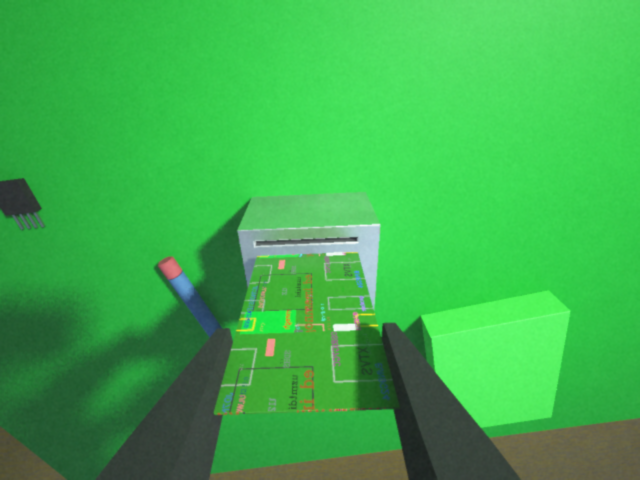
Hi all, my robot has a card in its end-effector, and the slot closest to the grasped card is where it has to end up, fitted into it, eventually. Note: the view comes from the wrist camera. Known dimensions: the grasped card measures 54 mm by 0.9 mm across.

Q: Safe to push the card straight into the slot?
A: No. Shift the card 0.8 mm to the left and 4.3 mm toward the viewer. Then push it straight in.
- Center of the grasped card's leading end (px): [307, 254]
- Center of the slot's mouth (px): [306, 241]
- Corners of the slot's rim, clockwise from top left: [254, 241], [357, 237], [357, 242], [255, 246]
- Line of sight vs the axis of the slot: 30°
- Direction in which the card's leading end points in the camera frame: [0.00, -0.48, 0.88]
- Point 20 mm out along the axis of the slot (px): [305, 262]
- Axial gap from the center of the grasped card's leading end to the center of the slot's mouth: 5.8 mm
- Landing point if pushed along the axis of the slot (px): [307, 248]
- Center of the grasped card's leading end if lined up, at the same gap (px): [306, 247]
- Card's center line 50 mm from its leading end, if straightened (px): [306, 321]
